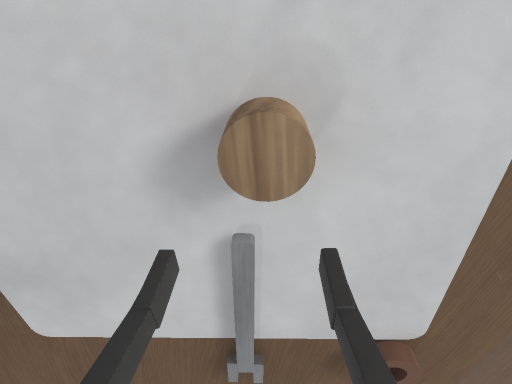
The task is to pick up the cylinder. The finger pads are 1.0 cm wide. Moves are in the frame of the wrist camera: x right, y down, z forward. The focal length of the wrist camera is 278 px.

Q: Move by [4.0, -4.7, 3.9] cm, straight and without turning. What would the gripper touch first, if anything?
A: The cylinder
